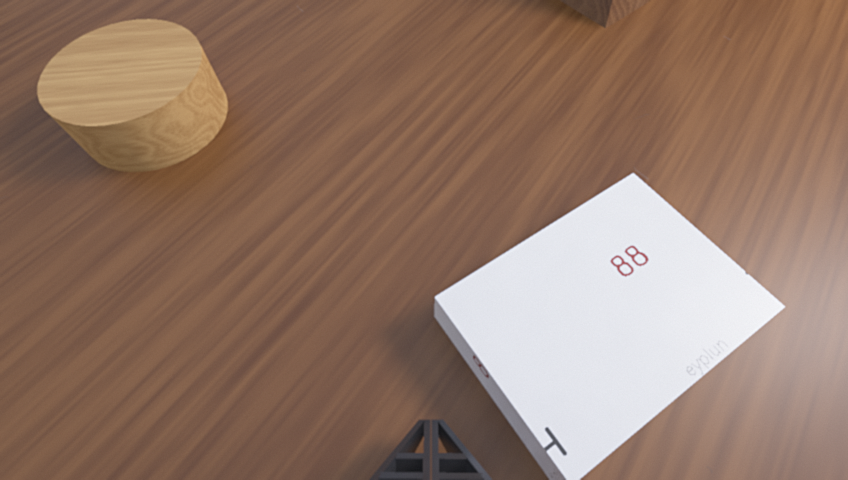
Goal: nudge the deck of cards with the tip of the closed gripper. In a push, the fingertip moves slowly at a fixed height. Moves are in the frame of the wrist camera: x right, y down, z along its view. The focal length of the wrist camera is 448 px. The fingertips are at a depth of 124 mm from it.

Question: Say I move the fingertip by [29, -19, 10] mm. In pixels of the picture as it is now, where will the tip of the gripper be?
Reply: [528, 350]

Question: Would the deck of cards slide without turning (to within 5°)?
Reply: Yes
